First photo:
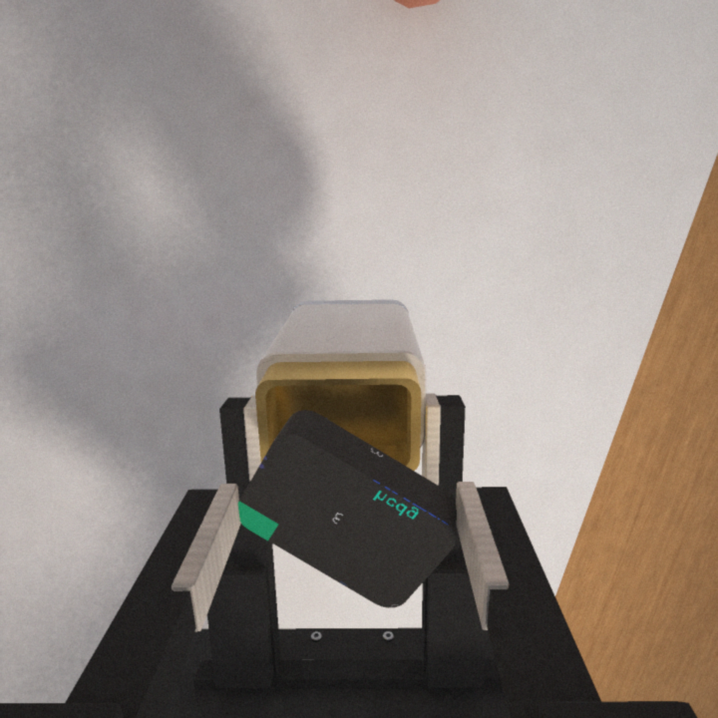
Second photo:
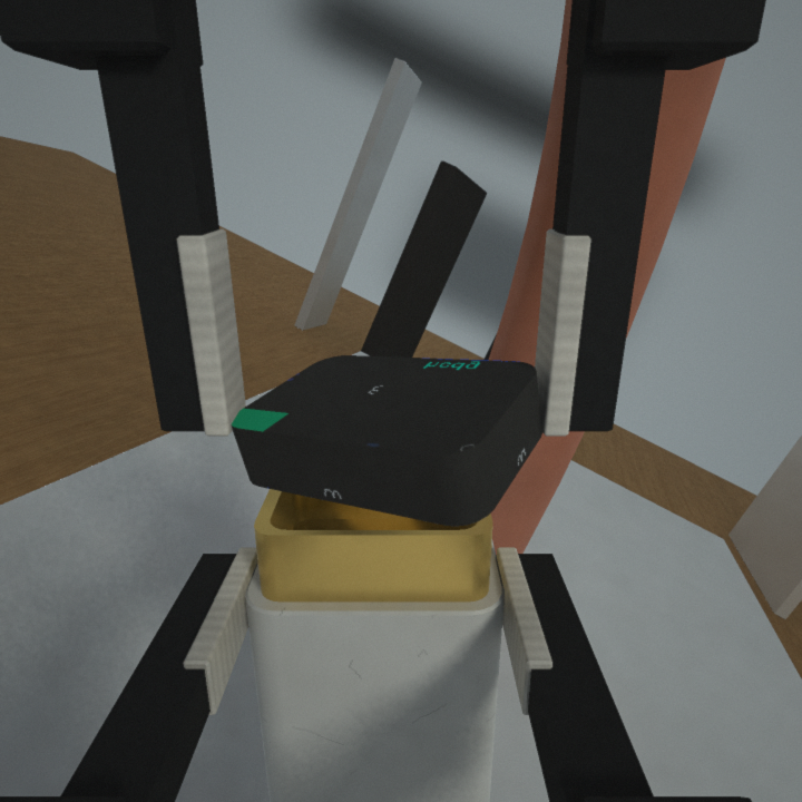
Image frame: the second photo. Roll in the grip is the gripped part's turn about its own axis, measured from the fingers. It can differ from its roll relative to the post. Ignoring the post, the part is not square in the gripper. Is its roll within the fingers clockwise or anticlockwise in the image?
Clockwise
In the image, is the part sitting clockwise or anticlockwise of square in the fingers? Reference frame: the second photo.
clockwise
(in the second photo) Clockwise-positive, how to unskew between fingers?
-30°
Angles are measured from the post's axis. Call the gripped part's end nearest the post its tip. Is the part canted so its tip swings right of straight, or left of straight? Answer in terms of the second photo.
Right
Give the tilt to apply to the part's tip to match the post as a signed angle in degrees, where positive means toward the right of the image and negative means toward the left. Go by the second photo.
-11°
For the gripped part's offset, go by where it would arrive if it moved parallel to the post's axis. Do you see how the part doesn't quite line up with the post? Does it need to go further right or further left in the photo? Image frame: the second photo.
It needs to go further left.
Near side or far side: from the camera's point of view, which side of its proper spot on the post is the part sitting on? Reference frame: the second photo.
Near side
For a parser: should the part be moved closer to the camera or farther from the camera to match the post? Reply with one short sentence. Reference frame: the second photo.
It should be moved farther from the camera.
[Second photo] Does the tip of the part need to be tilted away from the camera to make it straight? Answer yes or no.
no
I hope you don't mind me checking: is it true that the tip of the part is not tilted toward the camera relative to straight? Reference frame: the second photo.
Yes
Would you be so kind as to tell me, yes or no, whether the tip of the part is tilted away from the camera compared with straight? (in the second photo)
Yes
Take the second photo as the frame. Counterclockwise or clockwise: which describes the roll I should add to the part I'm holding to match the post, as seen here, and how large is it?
Counterclockwise, 31°.
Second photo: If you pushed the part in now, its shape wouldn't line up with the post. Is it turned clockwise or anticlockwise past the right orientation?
It's turned clockwise past it.
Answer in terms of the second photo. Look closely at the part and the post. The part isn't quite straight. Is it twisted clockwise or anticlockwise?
clockwise
